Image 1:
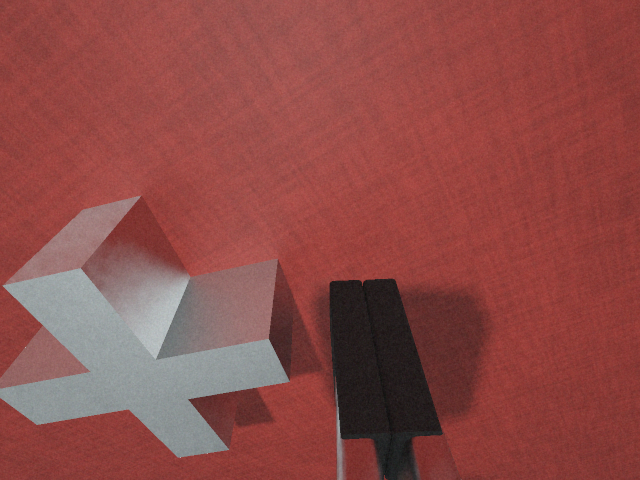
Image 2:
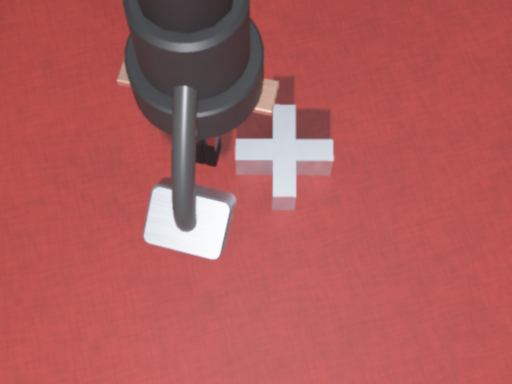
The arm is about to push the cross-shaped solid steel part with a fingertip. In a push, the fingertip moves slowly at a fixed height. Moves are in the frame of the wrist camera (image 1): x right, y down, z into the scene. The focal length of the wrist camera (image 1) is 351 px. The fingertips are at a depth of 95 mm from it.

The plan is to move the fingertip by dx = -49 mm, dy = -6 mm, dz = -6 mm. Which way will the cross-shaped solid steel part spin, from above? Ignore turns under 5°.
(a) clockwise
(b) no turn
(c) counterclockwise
c
